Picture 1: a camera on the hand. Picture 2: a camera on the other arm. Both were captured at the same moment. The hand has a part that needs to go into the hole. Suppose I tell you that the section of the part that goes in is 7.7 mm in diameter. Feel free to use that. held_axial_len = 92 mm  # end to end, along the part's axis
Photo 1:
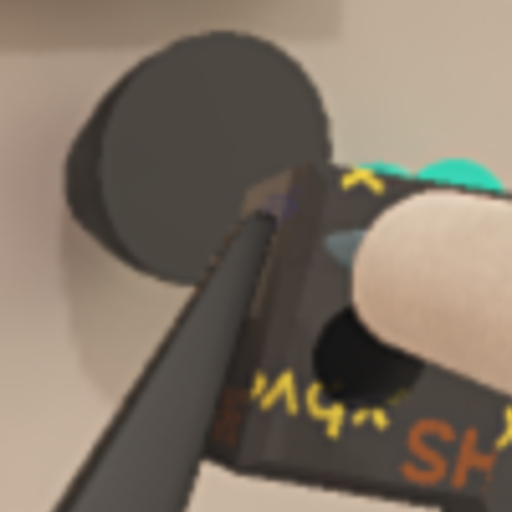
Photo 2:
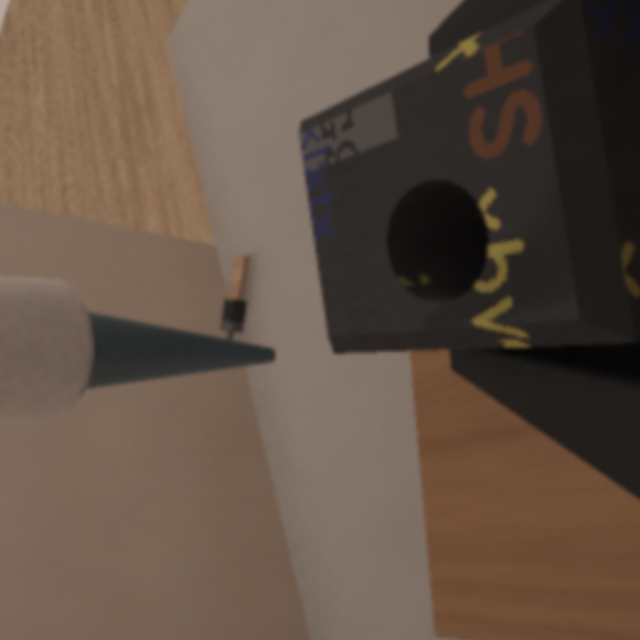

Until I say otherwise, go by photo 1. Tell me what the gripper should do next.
Swing the part's rear end 6° left and 8° up in the image, pivoting on its tip. Shift the part 7.1 mm right and 10.7 mm down in the image. Then slide it straight in.
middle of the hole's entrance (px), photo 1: [369, 356]
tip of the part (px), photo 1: [332, 242]
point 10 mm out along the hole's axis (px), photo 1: [394, 357]
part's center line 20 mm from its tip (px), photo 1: [411, 266]
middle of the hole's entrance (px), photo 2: [434, 241]
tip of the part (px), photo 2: [270, 355]
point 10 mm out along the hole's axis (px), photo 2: [340, 251]
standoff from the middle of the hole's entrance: 11.9 mm
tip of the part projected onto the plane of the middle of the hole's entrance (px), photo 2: [372, 341]
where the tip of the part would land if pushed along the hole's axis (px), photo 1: [305, 249]
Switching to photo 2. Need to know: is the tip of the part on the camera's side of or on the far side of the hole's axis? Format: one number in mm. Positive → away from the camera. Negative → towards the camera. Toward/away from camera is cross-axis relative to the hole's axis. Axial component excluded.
9.3
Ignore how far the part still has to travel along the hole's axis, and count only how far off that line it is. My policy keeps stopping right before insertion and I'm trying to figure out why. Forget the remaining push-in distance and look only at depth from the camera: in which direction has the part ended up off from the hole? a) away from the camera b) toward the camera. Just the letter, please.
a
